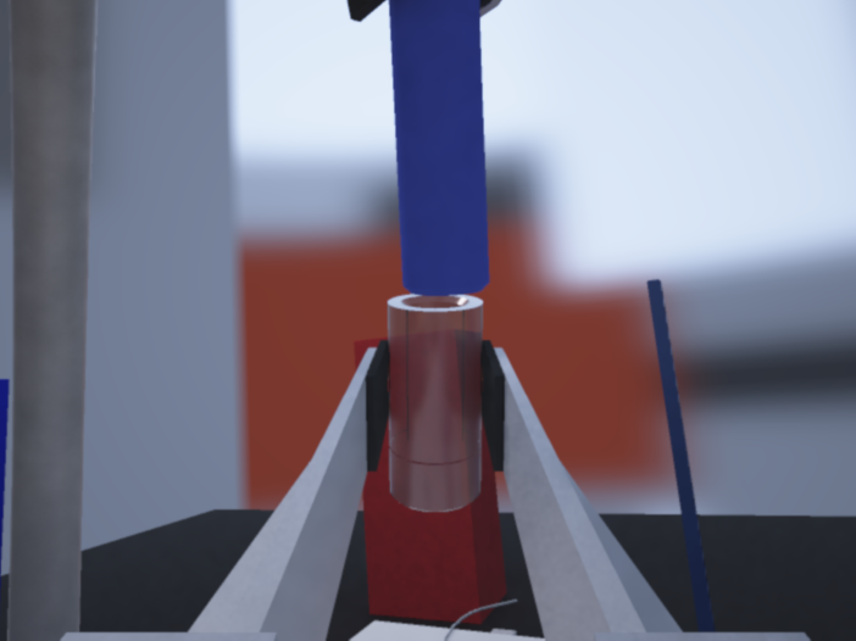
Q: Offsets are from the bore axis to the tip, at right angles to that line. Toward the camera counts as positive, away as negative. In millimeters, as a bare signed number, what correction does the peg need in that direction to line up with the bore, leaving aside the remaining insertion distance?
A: -56.2
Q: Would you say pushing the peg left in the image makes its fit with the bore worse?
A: No
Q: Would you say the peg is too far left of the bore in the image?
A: No
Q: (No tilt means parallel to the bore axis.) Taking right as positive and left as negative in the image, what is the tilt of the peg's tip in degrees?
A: 3°
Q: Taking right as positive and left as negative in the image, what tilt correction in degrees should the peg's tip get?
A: -3°
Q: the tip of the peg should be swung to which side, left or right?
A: left
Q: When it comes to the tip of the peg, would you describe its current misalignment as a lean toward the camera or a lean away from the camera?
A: Toward
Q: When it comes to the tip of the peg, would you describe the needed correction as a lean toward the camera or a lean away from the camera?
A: Away
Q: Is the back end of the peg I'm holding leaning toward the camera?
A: No.
